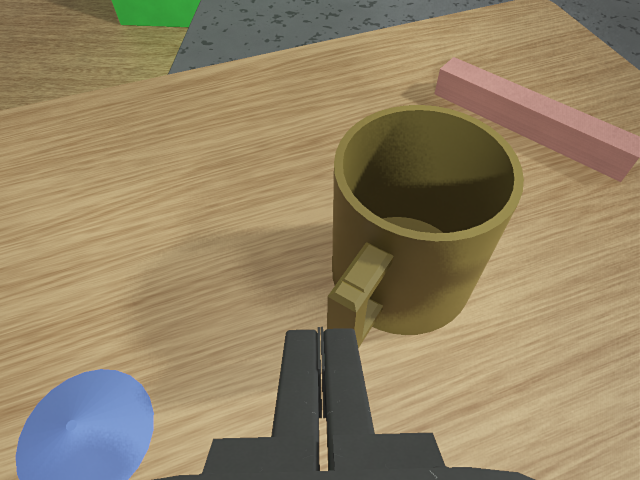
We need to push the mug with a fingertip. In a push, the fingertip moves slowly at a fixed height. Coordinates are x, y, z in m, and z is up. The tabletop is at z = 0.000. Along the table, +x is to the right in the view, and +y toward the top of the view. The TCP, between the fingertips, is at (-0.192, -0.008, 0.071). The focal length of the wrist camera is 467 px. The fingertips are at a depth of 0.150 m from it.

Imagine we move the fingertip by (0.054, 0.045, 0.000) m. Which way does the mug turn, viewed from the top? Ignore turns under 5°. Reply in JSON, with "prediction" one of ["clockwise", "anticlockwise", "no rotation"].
{"prediction": "anticlockwise"}

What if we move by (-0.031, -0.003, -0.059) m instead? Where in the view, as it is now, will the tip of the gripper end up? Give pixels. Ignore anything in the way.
(249, 409)

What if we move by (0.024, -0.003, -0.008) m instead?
(394, 366)
